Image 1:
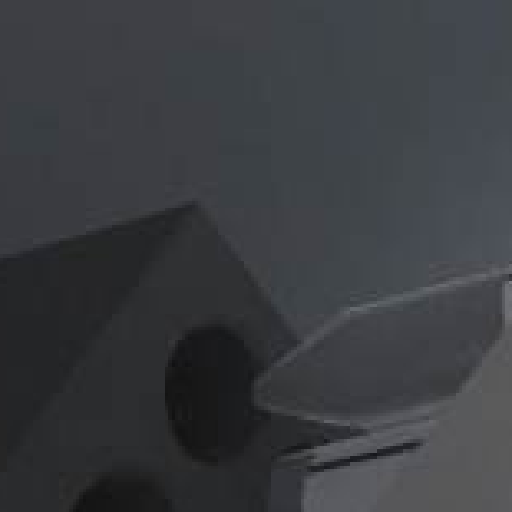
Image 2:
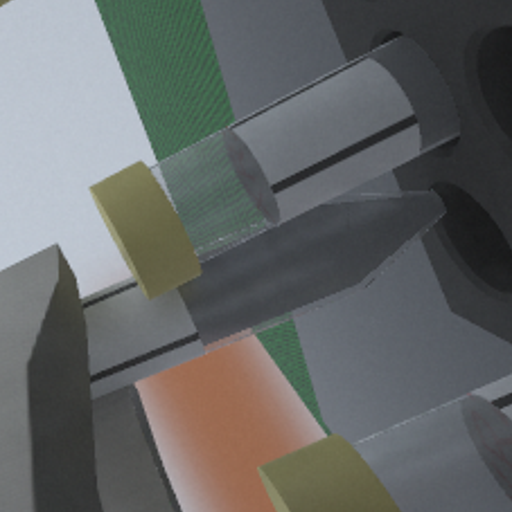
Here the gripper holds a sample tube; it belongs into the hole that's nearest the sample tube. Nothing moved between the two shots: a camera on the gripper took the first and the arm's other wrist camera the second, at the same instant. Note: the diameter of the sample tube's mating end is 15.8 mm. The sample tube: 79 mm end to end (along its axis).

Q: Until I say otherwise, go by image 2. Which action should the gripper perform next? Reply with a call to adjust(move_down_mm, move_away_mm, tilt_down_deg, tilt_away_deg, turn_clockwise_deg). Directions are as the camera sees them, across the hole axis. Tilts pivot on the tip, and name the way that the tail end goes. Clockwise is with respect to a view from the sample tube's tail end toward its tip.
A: adjust(7.1, -1.9, 3, -2, 0)
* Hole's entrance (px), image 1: (221, 392)
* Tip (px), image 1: (261, 393)
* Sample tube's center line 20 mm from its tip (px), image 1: (396, 358)
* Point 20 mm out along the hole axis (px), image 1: (356, 357)
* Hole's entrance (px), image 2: (471, 241)
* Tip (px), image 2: (437, 202)
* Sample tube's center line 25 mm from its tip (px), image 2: (271, 271)
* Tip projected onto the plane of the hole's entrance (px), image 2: (439, 201)
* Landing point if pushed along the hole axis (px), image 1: (259, 394)
